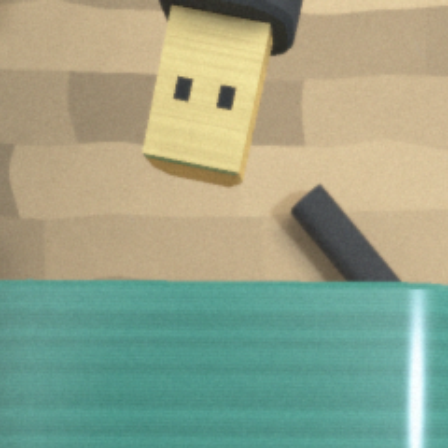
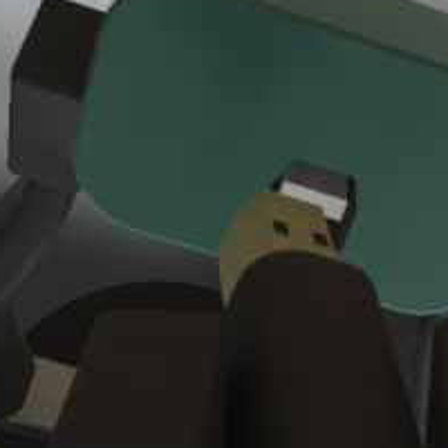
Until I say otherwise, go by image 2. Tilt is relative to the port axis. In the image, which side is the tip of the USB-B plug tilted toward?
Left
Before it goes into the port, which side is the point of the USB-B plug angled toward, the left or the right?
It's angled toward the left.
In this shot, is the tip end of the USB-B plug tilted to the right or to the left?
It's tilted to the left.
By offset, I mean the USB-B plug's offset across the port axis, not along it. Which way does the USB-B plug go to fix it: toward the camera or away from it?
Away from the camera, 1.9 mm.
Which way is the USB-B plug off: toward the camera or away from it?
Toward the camera, 1.9 mm.
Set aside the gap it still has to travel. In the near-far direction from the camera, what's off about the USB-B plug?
It's too near the camera.
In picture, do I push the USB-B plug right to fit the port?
Yes
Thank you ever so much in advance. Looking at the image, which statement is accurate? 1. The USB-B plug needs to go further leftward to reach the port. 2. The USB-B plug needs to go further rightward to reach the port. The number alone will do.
2
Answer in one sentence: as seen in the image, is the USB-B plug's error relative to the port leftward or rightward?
Its error is leftward.
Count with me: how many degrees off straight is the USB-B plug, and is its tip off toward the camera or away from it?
9 degrees, toward the camera.
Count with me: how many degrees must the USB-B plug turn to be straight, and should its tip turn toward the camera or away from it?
9 degrees, away from the camera.
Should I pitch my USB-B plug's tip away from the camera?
Yes.
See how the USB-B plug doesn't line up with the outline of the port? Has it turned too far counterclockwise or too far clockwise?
clockwise
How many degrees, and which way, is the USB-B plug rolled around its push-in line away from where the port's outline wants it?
5° clockwise.
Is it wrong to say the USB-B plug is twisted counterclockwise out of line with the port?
Yes
